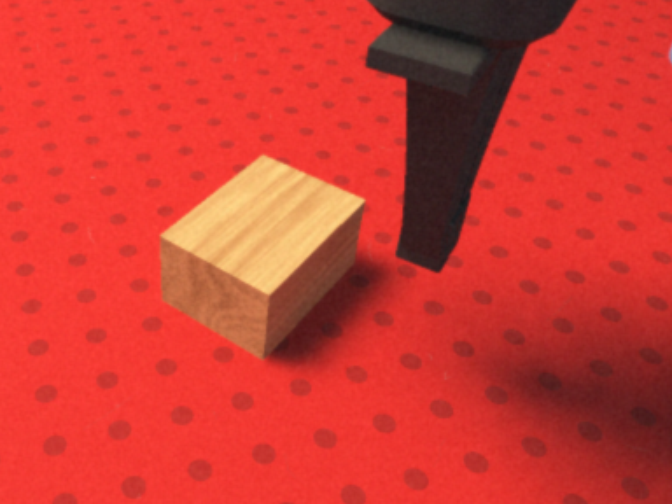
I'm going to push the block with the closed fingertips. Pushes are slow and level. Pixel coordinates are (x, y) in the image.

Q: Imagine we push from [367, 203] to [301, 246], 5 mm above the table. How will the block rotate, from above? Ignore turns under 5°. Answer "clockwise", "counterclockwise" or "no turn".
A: no turn

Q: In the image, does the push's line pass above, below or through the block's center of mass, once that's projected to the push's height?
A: Through it

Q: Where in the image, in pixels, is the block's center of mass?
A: [263, 250]
